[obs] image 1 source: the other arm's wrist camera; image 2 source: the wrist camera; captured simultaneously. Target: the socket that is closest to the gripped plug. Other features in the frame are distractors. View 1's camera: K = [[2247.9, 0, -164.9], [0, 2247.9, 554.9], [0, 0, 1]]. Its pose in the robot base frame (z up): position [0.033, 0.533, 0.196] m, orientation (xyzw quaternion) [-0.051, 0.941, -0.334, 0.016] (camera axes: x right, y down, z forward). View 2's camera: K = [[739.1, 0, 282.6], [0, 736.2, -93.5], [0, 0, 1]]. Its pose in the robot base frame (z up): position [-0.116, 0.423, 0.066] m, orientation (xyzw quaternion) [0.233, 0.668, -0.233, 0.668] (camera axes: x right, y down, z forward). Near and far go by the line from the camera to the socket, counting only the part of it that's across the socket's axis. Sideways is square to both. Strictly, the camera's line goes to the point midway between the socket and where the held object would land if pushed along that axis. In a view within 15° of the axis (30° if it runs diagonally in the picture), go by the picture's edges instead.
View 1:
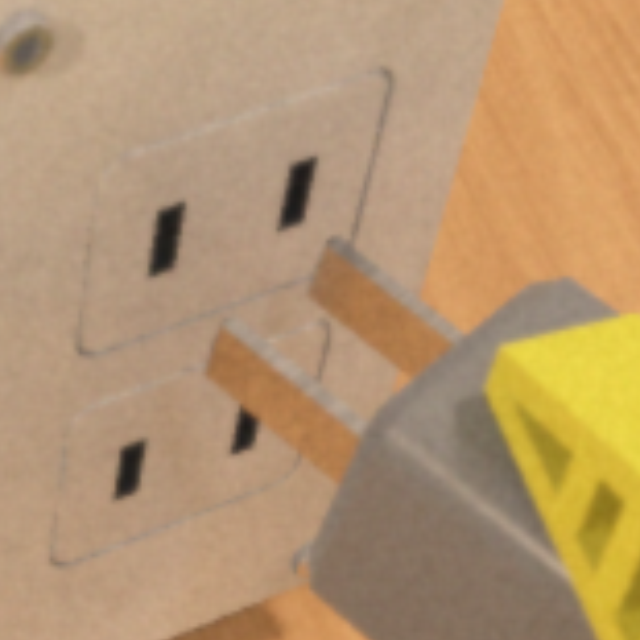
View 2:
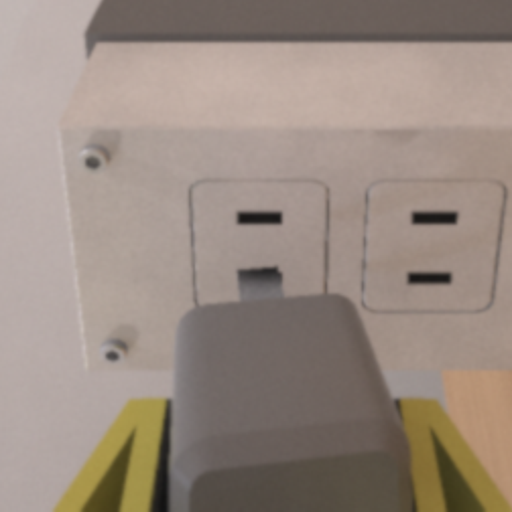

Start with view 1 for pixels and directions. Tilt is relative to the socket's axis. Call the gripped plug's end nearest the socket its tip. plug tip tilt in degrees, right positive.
-10

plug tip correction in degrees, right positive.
10

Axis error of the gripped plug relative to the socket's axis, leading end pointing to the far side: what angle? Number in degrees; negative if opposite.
-16

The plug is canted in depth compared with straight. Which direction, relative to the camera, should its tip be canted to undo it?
Away from the camera

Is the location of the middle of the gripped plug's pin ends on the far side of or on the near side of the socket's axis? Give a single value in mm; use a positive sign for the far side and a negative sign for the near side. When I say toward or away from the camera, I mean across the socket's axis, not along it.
-1.7

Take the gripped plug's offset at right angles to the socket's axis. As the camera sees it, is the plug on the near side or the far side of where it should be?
the near side
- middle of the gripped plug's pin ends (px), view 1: (268, 302)
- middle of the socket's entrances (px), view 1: (232, 217)
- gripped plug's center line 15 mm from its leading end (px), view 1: (413, 418)
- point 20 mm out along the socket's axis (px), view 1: (371, 375)
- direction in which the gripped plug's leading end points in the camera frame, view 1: [-0.68, -0.64, 0.36]
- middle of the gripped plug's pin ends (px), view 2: (258, 311)
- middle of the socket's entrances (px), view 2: (259, 248)
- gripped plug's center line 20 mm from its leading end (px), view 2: (272, 402)
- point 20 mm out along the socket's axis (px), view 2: (255, 358)
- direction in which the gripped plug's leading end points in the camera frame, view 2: [-0.12, -0.03, 0.99]
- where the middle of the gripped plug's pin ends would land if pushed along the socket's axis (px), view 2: (259, 262)
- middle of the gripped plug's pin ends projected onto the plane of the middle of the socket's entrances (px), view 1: (202, 227)
